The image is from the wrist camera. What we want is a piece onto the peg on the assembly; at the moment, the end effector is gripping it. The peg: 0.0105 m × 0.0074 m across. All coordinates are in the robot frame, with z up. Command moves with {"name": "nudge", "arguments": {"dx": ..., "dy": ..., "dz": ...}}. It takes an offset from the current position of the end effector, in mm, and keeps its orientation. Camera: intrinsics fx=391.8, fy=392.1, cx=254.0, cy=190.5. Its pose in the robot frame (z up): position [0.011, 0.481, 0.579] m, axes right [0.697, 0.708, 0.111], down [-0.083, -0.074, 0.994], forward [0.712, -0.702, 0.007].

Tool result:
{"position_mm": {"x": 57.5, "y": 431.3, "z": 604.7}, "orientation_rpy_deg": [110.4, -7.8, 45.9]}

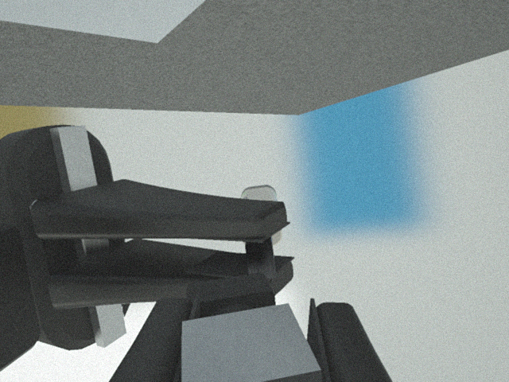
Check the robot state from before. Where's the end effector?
{"x": 57.5, "y": 431.3, "z": 604.7}

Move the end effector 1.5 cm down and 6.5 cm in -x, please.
{"name": "nudge", "arguments": {"dx": -65.0, "dy": 0.0, "dz": -15.0}}

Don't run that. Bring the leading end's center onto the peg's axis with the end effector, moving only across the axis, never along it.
{"name": "nudge", "arguments": {"dx": 4.0, "dy": 4.9, "dz": -2.4}}
